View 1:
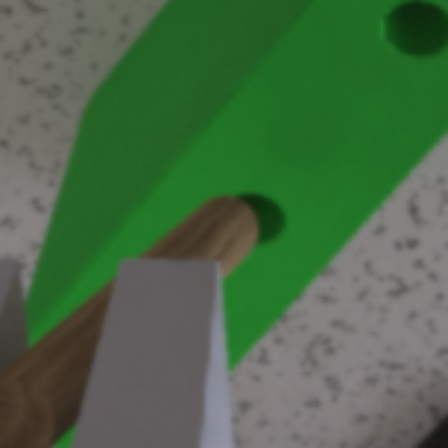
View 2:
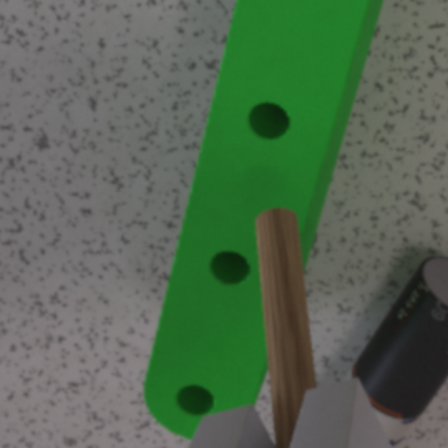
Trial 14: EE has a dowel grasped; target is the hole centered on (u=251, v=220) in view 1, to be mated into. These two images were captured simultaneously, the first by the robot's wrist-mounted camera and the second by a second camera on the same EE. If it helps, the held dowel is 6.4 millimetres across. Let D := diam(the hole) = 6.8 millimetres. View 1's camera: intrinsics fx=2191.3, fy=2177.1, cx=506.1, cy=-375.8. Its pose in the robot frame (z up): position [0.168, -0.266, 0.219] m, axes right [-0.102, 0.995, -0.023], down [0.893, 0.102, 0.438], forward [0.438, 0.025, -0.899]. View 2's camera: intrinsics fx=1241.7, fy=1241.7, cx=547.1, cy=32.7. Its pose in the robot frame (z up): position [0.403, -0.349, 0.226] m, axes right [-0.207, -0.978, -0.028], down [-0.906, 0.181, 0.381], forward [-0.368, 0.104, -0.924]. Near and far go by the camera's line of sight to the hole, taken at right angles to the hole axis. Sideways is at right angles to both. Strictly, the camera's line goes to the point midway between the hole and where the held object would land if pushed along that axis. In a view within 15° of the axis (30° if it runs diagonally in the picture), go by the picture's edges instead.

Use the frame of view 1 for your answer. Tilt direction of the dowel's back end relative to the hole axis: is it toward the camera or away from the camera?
Toward
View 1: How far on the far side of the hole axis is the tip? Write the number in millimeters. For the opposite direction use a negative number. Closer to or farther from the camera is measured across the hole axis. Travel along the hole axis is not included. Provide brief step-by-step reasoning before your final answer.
View 1: tip at (225, 229), hole at (251, 220)
View 2: tip at (276, 220), hole at (268, 121)
Let g be the gap along the axis, d the offset away from view 1's camera, and s the offset to the right in view 1
s ≈ -2.4 mm
In view 1 it looks 1.2 mm out along the axis: 0.67 g + 0.74 d + 0.01 s = 1.2
In view 2 it looks 13.2 mm out along the axis: 0.5 g - 0.71 d + 0.5 s = 13.2
Solving: g = 13.6 mm, d = -10.7 mm
Final answer: -10.7
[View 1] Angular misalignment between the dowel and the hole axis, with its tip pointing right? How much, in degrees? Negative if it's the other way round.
+12
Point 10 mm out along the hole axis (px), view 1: (238, 289)
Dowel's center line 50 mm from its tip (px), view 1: (43, 393)
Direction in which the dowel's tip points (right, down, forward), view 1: [0.14, 0.04, 0.99]
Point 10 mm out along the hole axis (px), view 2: (253, 150)
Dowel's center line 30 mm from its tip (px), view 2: (294, 392)
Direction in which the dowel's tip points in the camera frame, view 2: [-0.23, -0.71, 0.66]
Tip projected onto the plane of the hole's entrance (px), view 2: (295, 177)
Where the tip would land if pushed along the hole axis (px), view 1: (243, 136)
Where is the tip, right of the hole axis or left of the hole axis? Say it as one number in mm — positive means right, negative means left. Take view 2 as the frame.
+7.9
